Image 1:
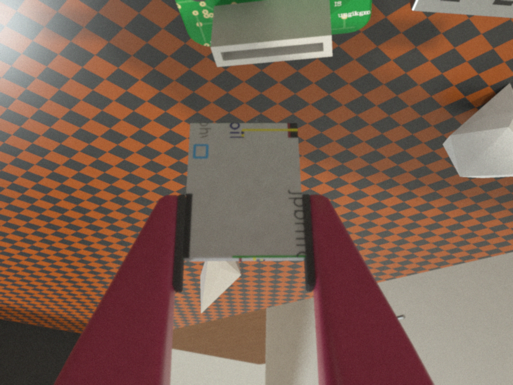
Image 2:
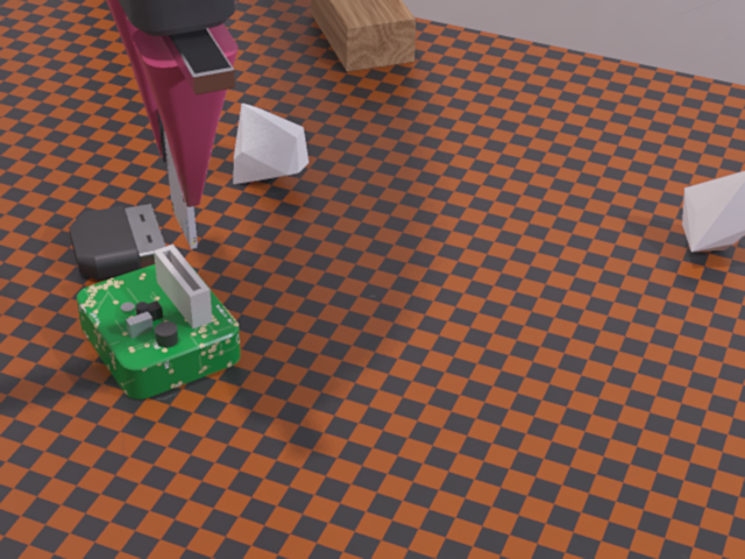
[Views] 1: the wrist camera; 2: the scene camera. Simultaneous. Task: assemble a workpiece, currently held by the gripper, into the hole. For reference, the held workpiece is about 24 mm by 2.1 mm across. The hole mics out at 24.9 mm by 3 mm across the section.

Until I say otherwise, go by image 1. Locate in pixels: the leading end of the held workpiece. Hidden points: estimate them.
(243, 125)
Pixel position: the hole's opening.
(271, 51)
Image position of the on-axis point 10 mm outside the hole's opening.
(271, 84)
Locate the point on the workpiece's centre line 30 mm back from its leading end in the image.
(244, 250)
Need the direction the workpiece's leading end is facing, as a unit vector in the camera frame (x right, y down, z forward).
[-0.01, -0.89, 0.46]
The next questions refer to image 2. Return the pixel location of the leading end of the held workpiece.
(184, 228)
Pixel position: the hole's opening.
(181, 270)
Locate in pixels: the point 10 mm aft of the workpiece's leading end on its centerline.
(182, 203)
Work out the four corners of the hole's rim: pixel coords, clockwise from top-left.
(161, 252), (169, 249), (201, 288), (193, 291)
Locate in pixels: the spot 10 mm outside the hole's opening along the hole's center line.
(179, 246)
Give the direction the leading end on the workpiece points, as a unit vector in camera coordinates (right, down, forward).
[0.01, 0.81, 0.59]
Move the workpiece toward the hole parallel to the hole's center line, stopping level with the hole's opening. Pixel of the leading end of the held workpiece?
(189, 279)
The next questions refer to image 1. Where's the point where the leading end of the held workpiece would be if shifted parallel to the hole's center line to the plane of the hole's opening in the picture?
(246, 54)
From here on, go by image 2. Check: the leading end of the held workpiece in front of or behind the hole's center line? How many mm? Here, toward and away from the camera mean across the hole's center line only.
In front, 5.7 mm
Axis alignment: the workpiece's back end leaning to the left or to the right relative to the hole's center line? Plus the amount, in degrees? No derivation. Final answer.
Left, 1°
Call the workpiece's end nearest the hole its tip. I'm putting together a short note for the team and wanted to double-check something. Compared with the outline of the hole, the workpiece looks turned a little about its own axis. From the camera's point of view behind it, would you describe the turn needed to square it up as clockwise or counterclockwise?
Counterclockwise
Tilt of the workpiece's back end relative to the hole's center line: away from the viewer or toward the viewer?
Away
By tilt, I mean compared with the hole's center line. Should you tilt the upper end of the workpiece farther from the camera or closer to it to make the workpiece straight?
closer
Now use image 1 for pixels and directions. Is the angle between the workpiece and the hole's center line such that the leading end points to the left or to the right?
Left
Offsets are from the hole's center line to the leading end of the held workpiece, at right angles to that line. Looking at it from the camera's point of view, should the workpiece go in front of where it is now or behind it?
front
